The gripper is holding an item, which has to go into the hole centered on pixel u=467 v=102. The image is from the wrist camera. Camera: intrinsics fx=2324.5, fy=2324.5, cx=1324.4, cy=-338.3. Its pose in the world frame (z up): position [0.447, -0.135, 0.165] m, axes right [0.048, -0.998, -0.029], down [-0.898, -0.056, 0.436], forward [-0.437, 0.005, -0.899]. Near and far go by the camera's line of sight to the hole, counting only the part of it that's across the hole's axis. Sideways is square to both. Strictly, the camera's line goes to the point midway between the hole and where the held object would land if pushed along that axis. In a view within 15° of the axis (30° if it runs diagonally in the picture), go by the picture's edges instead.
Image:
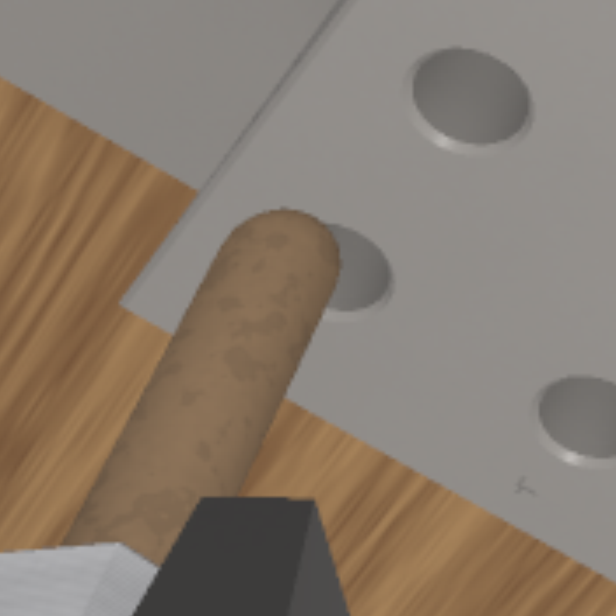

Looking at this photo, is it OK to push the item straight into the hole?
No. Swing the item's tail end 5 degrees left and 3 degrees towards the camera, pivoting on its leading end. Move the item 4.7 mm right and 5.9 mm towards the camera. Then slide it straight in.
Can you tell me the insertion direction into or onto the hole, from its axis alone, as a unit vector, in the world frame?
[0.00, 0.00, -1.00]
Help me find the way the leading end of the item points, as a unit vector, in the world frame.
[0.09, 0.05, -0.99]
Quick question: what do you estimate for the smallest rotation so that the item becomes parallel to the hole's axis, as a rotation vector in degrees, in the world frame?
[-3, 5, 0]
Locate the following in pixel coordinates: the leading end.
(298, 227)
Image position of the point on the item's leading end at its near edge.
(308, 211)
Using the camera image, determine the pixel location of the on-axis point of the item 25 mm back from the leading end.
(120, 582)
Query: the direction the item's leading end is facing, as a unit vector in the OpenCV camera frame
[-0.02, -0.52, 0.86]
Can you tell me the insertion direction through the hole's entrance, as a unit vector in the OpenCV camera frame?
[0.03, -0.44, 0.90]
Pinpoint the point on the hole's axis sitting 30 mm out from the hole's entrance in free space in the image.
(258, 453)
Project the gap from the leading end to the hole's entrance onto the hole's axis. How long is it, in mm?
9.5 mm
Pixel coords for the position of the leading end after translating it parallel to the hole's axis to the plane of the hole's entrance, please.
(362, 129)
